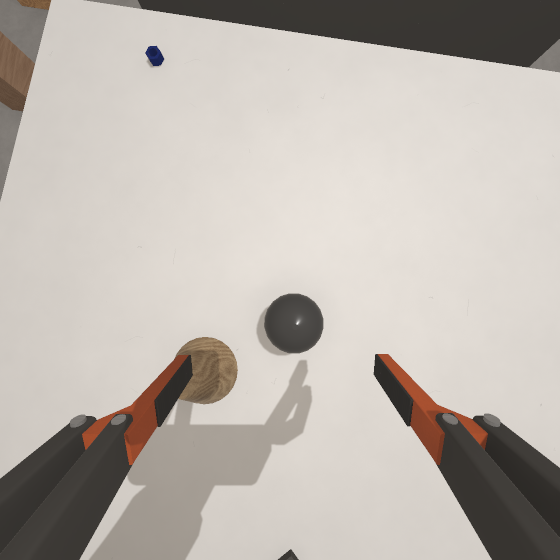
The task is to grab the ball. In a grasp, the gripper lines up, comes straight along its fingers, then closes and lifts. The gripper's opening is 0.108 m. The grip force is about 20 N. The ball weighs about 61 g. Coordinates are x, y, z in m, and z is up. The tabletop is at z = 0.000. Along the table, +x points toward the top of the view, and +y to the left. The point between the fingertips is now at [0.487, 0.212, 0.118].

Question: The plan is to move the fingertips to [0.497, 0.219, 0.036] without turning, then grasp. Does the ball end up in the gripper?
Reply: Yes.

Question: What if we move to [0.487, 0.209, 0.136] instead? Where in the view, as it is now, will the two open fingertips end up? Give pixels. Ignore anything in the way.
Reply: [183, 376] and [394, 375]

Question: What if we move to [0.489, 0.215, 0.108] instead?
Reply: [194, 356] and [363, 356]

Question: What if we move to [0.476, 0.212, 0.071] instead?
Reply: [215, 360] and [350, 360]

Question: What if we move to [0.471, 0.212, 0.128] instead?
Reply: [184, 400] and [382, 400]

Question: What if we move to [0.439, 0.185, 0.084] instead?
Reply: [245, 417] and [394, 417]

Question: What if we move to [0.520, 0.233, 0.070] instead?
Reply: [191, 304] and [323, 304]

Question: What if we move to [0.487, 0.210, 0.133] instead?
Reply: [185, 373] and [390, 373]

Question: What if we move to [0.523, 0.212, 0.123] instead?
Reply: [190, 303] and [376, 302]
